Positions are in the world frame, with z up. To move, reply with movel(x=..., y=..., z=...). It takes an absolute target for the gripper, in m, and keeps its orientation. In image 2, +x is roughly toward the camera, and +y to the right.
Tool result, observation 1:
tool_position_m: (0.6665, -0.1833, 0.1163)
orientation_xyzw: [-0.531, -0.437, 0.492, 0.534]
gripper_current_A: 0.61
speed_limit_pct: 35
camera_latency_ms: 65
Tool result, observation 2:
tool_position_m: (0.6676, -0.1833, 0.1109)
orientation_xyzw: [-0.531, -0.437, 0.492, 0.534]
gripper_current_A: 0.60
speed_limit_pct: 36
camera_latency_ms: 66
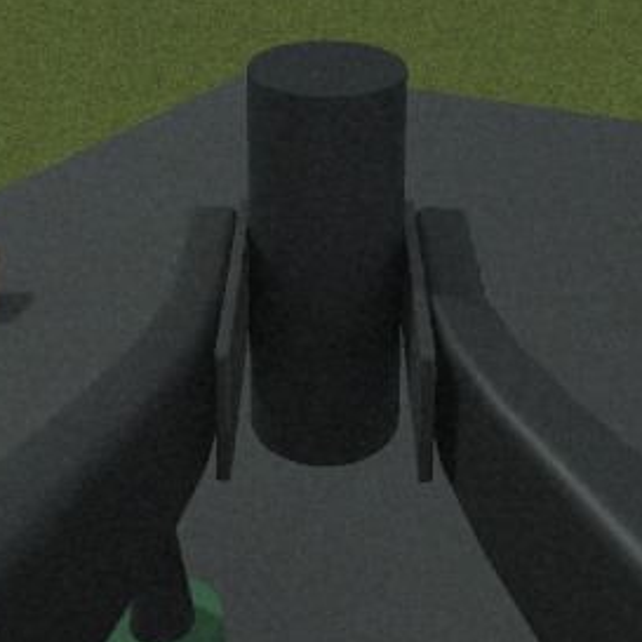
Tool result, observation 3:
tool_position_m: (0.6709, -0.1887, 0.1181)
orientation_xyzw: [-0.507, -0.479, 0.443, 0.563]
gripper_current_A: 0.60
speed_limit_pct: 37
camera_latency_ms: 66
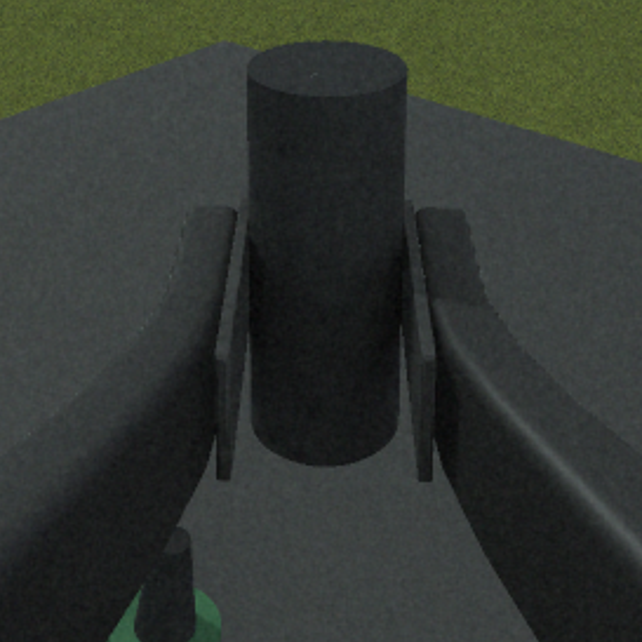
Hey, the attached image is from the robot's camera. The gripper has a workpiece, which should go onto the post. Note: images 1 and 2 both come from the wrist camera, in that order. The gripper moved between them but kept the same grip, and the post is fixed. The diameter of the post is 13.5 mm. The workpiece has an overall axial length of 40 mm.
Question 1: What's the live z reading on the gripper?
0.1181
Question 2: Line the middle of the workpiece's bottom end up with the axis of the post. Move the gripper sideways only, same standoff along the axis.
movel(x=0.6729, y=-0.2042, z=0.1181)
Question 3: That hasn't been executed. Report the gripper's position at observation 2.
(0.6676, -0.1833, 0.1109)
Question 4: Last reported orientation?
[-0.507, -0.479, 0.443, 0.563]
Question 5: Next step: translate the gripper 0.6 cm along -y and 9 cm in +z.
movel(x=0.6709, y=-0.1947, z=0.2081)
